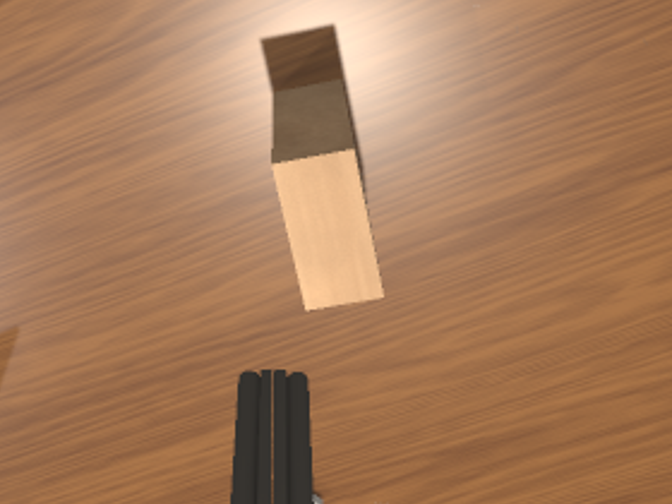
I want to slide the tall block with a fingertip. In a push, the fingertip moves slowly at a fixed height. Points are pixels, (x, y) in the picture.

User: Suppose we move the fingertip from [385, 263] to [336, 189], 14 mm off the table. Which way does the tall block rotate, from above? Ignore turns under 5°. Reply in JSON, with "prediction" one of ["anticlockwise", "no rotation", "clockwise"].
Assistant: {"prediction": "no rotation"}
